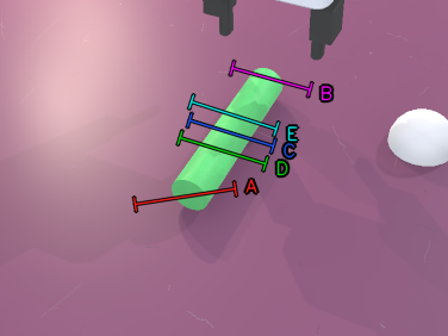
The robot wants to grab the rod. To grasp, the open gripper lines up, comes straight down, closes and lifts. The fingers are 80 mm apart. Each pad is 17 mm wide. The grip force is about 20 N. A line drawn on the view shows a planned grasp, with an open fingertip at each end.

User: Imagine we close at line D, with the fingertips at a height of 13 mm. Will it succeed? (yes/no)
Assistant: yes
